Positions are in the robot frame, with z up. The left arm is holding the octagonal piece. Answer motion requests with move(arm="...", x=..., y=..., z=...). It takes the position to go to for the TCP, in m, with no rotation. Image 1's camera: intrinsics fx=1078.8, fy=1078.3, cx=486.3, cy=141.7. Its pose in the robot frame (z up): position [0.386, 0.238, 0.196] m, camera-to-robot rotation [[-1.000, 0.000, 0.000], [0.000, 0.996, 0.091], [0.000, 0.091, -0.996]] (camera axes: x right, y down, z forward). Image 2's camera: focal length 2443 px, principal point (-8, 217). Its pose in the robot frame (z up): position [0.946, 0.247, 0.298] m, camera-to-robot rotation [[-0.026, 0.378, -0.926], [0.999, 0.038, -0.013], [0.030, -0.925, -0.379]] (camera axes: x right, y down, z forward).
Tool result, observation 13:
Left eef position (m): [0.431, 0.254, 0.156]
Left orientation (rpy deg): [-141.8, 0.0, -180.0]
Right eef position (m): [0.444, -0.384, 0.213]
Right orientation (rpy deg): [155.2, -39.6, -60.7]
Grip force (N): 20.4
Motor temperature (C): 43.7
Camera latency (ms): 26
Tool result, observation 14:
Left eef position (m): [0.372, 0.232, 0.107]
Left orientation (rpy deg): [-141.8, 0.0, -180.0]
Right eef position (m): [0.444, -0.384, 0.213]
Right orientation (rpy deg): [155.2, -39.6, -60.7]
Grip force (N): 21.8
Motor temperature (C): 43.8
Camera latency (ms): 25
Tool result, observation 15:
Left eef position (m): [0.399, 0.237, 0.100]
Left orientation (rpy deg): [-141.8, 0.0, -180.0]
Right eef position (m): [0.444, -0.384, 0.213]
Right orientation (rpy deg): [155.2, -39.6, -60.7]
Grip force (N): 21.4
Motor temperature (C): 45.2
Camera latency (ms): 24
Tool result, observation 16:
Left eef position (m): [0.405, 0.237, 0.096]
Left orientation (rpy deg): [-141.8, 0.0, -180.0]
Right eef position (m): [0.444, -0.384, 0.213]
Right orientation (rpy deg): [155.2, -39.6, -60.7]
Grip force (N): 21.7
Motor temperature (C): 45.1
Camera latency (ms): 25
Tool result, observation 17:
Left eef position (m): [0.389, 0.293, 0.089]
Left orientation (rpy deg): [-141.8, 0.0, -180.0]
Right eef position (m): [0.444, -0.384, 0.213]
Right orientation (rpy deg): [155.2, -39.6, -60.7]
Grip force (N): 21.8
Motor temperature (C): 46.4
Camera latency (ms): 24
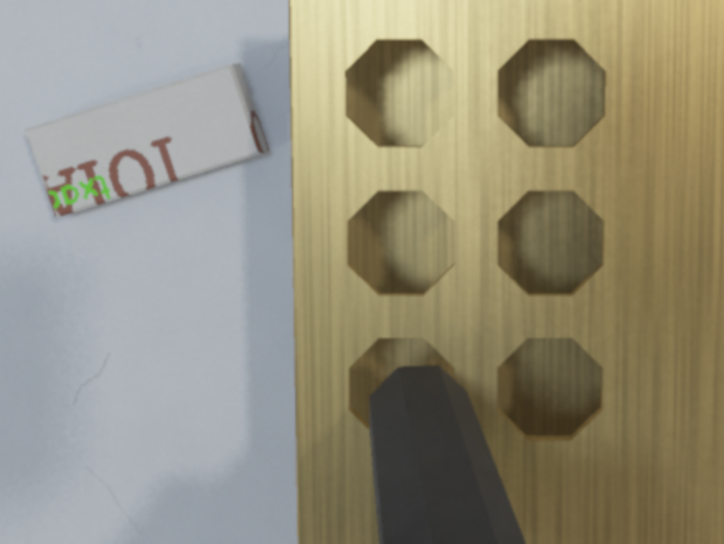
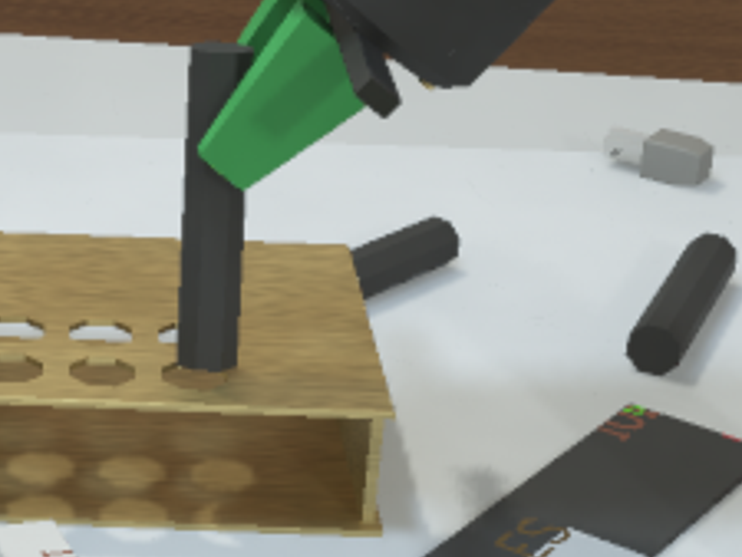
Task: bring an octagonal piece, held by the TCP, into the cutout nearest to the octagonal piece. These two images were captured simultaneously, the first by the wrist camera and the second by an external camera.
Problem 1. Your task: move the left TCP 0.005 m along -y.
move(arm="left", x=0.389, y=0.288, z=0.089)
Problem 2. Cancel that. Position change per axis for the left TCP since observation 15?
[-0.010, 0.056, -0.011]
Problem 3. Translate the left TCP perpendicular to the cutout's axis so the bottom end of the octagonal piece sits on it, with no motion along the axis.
move(arm="left", x=0.392, y=0.290, z=0.089)
